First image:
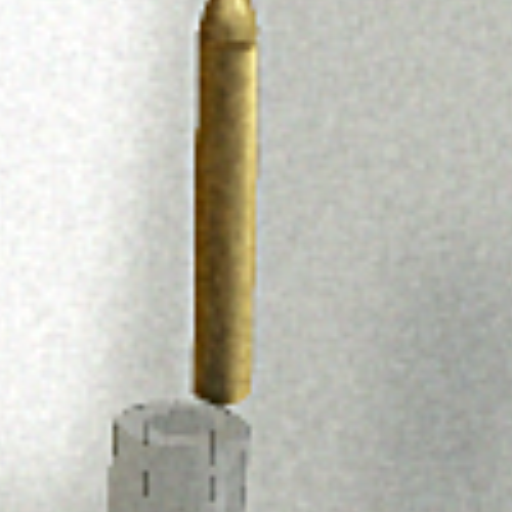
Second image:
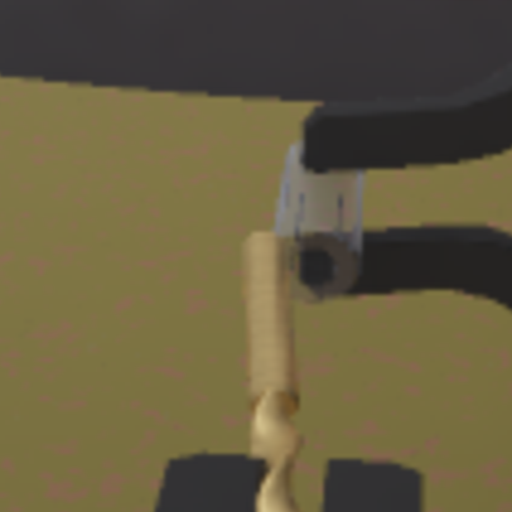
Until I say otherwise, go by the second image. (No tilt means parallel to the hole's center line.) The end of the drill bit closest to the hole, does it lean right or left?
It leans left.
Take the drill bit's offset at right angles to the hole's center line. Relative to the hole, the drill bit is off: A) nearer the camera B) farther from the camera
A
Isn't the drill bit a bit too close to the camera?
Yes
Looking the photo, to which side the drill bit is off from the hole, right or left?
Left
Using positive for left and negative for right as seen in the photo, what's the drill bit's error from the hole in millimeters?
+6 mm
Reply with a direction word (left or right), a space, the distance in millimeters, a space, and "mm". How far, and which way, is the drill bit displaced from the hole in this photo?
left 6 mm
